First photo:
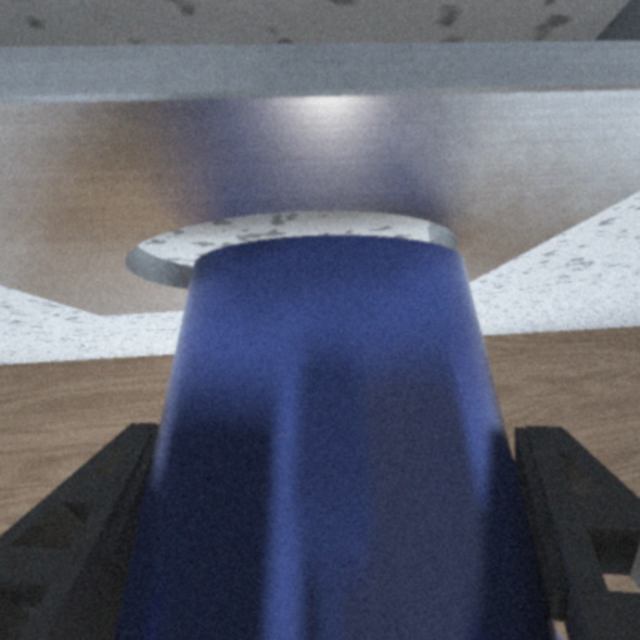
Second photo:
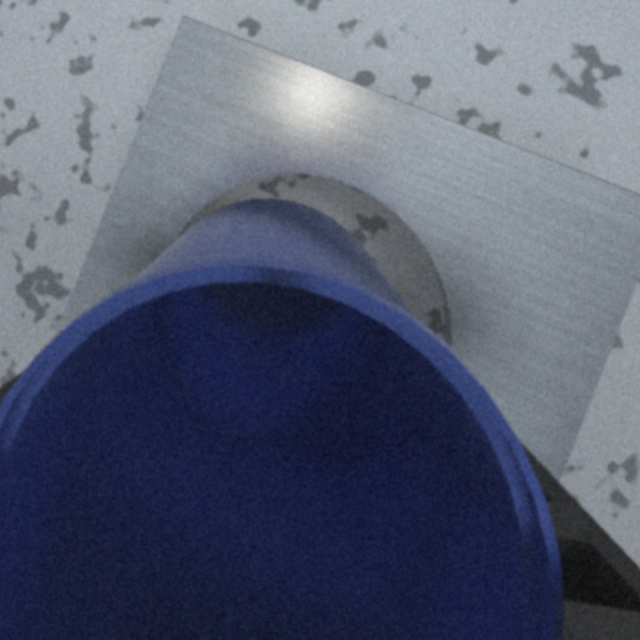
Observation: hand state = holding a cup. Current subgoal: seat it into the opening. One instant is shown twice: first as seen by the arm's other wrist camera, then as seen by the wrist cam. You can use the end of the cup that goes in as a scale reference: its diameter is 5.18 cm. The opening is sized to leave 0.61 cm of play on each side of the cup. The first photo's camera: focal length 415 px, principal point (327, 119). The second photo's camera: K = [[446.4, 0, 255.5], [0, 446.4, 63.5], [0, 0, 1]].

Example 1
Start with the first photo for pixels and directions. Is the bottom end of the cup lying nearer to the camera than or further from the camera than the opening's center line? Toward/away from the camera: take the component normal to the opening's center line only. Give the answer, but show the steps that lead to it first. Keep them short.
The first photo: leading end at (328, 269), opening at (297, 264)
The second photo: leading end at (268, 320), opening at (297, 322)
Let g be the gap along the axis, d the offset away from the first photo's camera, and s the offset to the right in the first photo
s ≈ 6.2 mm
In the first photo it looks 1.3 mm out along the axis: 0.98 g + 0.22 d - 0.01 s = 1.3
In the second photo it looks 0.3 mm out along the axis: 0.45 g - 0.86 d - 0.23 s = 0.3
Solving: g = 1.6 mm, d = -1.1 mm
So: nearer

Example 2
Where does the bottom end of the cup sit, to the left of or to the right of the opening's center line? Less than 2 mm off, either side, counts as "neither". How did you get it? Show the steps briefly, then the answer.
Leading end at (328, 269), opening at (297, 264)
Gap along the axis ≈ 1.6 mm
Pushed straight in, it lands at (328, 261)
Its miss has a component of 30.6 px to the right
Scale that way ≈ 4.96 px/mm
Offset = 30.6 / 4.96 = 6.2 mm
So: right

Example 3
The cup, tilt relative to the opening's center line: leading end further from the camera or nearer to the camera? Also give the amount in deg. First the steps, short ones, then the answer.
If it were straight, the cup would be seen about 78° from end-on
It's seen about 79° from end-on
Its back end leans 79 - 78 = 1° further from the camera, so its leading end points nearer to the camera
So: nearer, 1°

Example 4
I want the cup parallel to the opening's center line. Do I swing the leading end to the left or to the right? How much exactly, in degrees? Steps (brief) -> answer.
Leading end at (328, 269)
30 mm back along its center line: (332, 462)
If it were straight, that would be at (342, 462)
The difference has a component of 9.9 px to the left
At about 6.18 px/mm, that's 9.9 / 6.18 = 1.6 mm
Its back end leans asin(1.6 / 30) = 3° that way, so its leading end points to the right
So: left, 3°
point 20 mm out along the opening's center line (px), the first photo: (301, 380)
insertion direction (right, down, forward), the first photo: [-0.07, -0.85, 0.52]
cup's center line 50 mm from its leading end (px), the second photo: (247, 567)
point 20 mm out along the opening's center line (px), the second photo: (293, 382)
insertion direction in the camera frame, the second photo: [0.13, 0.06, 0.99]
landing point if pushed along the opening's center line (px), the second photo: (268, 316)
